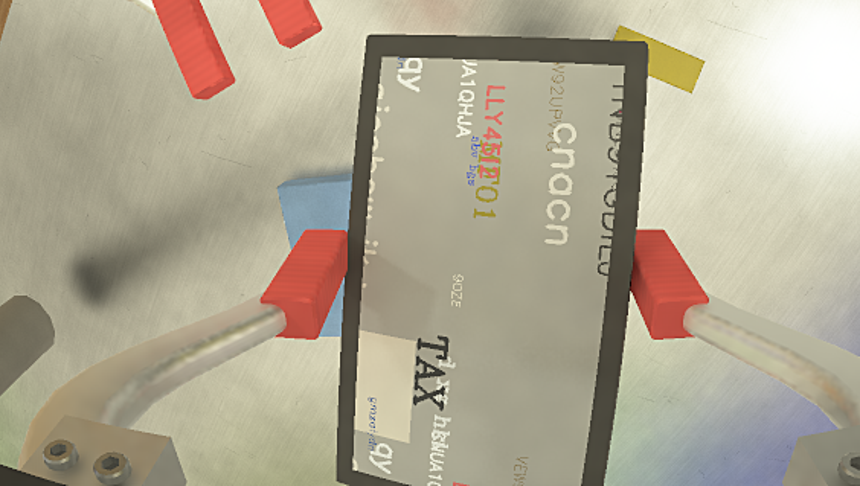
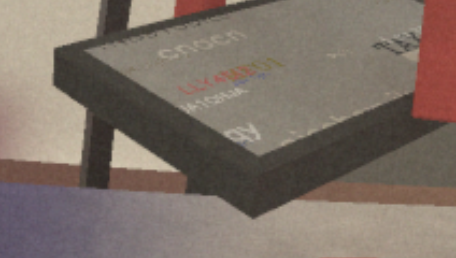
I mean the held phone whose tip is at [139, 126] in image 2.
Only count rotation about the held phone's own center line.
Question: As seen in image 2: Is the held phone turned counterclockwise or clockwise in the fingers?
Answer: Clockwise
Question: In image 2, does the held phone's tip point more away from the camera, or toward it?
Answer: Toward
